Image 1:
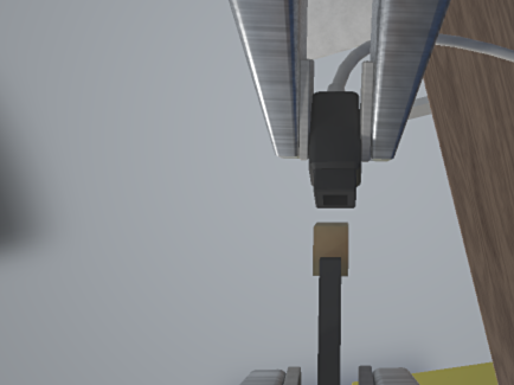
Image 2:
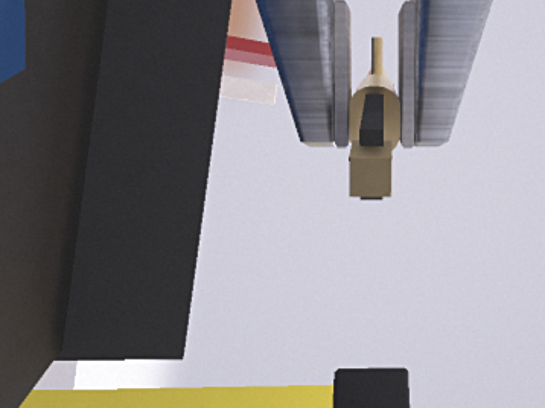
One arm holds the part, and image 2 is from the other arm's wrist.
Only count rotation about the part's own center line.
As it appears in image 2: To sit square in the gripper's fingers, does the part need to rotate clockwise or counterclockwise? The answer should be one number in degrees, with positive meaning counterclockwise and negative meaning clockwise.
0
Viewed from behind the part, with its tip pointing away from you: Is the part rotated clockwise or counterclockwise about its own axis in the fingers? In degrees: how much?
0°
